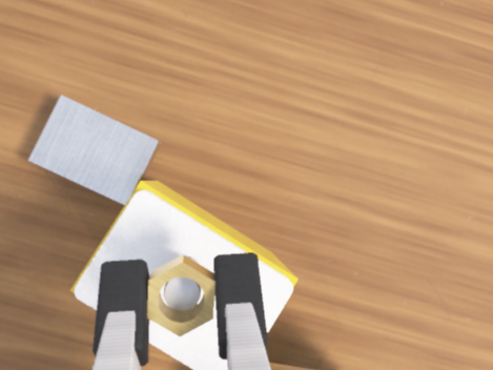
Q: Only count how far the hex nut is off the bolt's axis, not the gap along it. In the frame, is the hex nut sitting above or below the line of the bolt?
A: Above
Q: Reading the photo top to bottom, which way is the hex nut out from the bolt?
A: Toward the top
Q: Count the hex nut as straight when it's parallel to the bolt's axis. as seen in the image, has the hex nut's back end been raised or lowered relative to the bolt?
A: it's been lowered.
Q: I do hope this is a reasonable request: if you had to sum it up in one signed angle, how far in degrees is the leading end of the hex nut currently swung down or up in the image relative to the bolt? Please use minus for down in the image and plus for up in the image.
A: +5.3°
